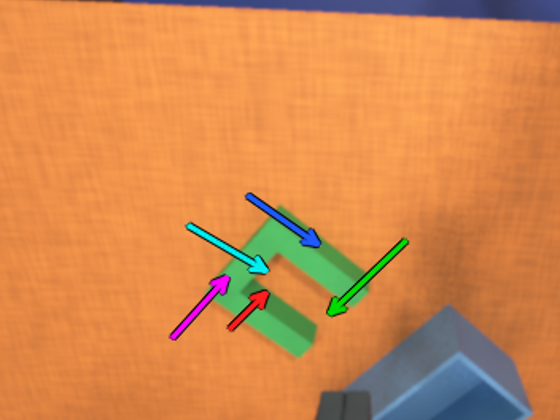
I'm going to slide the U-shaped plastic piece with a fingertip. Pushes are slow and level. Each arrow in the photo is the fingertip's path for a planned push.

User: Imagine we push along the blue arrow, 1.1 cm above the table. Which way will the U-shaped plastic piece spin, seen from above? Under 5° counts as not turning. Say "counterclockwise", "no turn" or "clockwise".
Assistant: clockwise

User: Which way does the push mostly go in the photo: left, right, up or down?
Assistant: right

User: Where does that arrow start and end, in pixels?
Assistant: From (248, 196) to (317, 243)
